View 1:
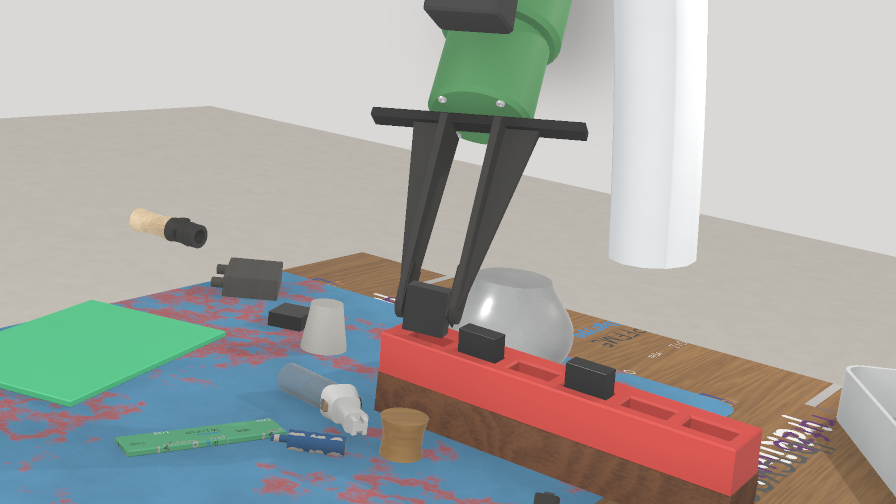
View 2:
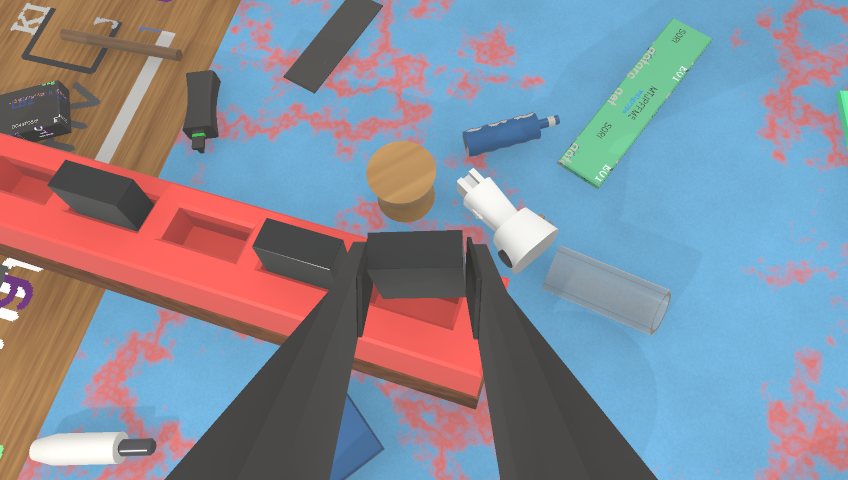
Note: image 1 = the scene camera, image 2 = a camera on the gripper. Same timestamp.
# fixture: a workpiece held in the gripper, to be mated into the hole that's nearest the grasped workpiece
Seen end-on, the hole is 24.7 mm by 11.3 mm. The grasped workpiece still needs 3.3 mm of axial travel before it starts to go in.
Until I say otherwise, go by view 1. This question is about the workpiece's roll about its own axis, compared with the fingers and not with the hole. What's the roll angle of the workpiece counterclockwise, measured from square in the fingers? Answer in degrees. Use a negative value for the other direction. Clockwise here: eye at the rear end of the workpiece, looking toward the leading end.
0

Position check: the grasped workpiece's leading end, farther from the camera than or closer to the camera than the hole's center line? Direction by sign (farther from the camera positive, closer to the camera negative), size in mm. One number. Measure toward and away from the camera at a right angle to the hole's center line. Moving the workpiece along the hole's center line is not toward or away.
-1.3

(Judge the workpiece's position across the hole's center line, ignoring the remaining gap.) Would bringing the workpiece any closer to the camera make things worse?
Yes

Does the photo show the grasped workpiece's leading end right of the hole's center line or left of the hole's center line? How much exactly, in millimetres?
left, 3.6 mm

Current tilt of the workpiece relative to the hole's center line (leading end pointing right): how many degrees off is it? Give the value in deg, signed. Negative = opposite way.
-5

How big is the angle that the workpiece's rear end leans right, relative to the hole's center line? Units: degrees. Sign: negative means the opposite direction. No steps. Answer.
5

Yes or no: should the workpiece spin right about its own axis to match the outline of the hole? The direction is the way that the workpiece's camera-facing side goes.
no

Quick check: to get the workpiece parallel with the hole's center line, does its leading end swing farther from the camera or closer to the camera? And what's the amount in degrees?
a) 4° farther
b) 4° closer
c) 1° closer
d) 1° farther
a

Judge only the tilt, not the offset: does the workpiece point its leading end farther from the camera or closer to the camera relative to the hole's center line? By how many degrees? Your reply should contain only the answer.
closer, 4°
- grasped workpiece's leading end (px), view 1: (424, 331)
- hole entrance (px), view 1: (431, 336)
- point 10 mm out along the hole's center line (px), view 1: (431, 319)
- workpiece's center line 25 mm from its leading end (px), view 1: (430, 286)
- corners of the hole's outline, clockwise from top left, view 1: (406, 333), (419, 327), (456, 339), (443, 345)
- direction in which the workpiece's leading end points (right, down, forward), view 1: [-0.13, 0.96, 0.26]
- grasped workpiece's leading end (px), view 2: (424, 281)
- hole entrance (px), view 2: (413, 294)
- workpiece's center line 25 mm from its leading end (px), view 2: (414, 249)
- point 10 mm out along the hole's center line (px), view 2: (412, 279)
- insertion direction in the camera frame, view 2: [0.02, 0.45, 0.89]
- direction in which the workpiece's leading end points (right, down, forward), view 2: [0.09, 0.37, 0.92]
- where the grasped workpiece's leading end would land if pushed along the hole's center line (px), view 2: (424, 286)
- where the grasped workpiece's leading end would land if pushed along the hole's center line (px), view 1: (424, 337)

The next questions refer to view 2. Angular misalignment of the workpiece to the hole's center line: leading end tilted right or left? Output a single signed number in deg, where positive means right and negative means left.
4

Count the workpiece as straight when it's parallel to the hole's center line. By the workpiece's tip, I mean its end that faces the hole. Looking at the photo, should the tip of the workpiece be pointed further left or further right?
It should be pointed further left.
